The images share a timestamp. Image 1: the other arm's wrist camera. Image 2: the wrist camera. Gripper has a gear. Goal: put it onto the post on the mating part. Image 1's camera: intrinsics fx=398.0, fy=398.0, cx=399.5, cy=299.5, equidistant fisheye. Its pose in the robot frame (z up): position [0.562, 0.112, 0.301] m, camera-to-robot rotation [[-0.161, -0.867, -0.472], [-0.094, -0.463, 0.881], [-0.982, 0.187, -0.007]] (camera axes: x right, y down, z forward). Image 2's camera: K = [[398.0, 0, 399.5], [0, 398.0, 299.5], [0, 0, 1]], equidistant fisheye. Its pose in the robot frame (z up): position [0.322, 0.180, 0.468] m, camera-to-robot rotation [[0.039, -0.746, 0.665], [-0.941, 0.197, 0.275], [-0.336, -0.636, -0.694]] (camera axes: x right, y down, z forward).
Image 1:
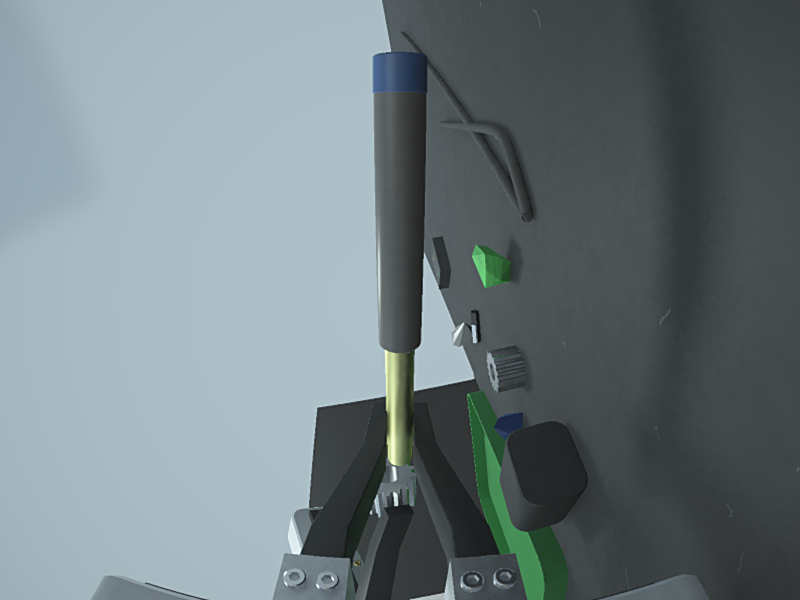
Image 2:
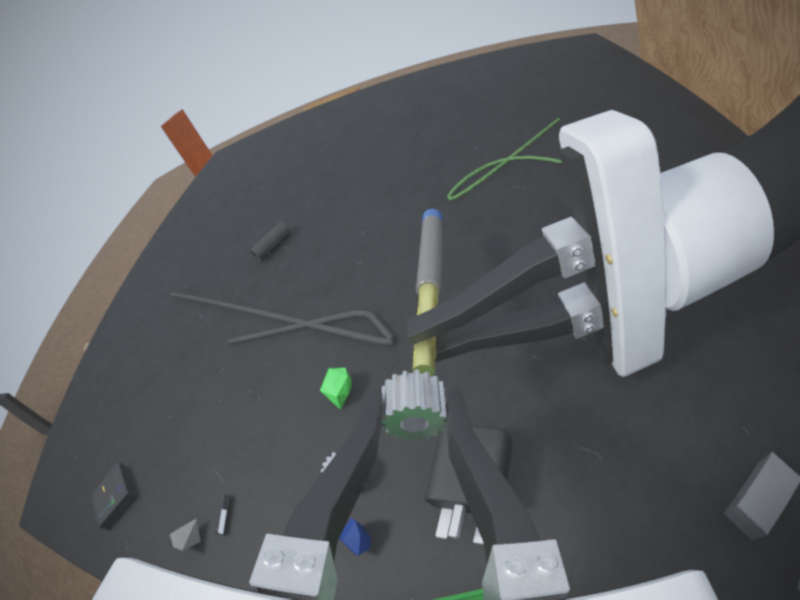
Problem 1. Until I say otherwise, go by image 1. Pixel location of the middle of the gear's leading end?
(386, 474)
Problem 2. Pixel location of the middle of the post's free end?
(399, 456)
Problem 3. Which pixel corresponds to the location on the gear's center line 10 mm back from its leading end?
(388, 487)
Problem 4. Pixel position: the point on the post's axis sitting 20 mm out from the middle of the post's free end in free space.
(399, 482)
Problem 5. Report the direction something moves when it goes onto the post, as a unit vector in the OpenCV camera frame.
[0.00, -0.89, -0.47]
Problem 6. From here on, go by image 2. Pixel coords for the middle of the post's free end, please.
(423, 371)
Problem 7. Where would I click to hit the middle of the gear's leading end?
(413, 390)
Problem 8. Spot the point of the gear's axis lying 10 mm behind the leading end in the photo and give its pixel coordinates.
(413, 408)
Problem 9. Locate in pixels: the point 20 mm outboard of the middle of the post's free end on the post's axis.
(421, 405)
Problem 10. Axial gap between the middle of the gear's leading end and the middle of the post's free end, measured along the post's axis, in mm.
15.3 mm
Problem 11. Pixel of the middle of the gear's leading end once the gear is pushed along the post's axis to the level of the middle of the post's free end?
(415, 364)
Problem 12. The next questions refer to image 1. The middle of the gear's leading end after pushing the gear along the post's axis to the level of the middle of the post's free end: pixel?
(386, 454)
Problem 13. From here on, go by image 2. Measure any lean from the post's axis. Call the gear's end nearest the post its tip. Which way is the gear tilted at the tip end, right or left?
Left
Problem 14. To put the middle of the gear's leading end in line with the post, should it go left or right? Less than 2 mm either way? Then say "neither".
right
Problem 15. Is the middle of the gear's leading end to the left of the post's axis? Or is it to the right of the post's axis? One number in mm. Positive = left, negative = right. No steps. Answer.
4.0
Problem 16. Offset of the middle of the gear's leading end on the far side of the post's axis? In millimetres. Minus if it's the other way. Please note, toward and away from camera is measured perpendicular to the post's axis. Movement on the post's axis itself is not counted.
-5.0
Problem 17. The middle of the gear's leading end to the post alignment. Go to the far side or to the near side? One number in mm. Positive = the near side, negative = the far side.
-5.0
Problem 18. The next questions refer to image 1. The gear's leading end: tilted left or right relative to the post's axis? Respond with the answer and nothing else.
left
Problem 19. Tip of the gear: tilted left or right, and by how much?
Left by 3°
